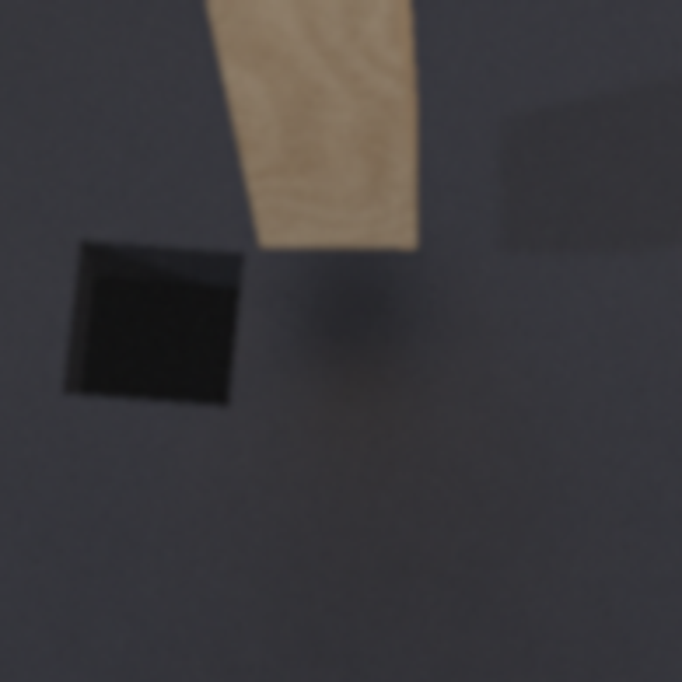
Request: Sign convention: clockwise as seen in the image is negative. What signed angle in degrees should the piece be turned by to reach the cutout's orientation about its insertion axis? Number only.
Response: -5
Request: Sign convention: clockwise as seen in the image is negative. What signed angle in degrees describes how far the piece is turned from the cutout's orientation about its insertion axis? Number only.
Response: 5
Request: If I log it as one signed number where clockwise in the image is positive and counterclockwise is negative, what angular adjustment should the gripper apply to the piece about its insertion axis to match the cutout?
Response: 5°
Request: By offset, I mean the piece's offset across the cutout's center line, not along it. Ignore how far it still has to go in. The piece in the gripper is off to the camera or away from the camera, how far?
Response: Away from the camera, 2 mm.
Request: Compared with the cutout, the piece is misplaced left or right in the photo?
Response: Right
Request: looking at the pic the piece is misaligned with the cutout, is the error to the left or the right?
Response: to the right
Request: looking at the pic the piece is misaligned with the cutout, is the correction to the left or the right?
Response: to the left
